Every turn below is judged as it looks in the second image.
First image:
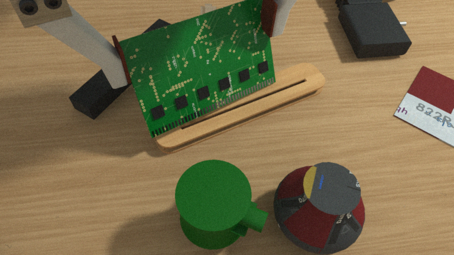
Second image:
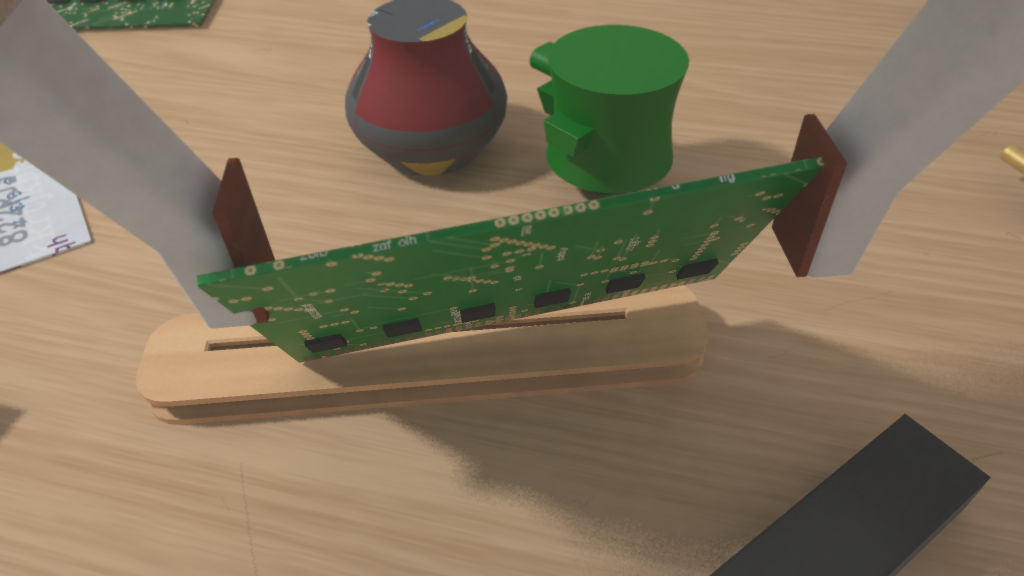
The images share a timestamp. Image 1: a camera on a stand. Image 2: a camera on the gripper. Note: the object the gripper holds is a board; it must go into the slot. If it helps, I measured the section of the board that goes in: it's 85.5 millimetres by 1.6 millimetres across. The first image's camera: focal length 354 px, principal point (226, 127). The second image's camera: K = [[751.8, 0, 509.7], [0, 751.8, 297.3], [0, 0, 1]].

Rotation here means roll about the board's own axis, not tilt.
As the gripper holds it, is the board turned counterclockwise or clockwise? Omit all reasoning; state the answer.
counterclockwise
